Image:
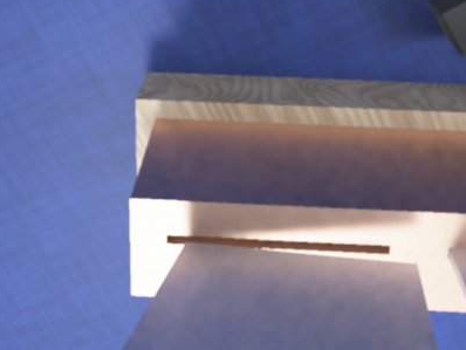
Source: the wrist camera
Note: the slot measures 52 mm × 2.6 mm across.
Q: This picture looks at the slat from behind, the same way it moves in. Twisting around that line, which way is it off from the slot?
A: Counterclockwise.
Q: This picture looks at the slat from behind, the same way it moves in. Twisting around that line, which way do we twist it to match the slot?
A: Clockwise.
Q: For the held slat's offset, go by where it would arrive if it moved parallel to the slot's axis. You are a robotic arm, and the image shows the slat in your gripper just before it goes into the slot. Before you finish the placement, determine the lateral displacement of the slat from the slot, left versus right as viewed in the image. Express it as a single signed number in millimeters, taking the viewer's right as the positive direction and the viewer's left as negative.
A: +4.4 mm
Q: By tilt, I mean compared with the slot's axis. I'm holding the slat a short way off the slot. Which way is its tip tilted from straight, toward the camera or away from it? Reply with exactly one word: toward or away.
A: away
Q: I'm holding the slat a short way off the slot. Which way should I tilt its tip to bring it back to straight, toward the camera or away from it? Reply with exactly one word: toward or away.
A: toward
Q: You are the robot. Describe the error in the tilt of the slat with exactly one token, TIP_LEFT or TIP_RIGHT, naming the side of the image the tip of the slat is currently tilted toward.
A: TIP_RIGHT
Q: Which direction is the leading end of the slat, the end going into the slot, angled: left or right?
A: right
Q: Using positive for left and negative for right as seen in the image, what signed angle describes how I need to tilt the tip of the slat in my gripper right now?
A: 7°
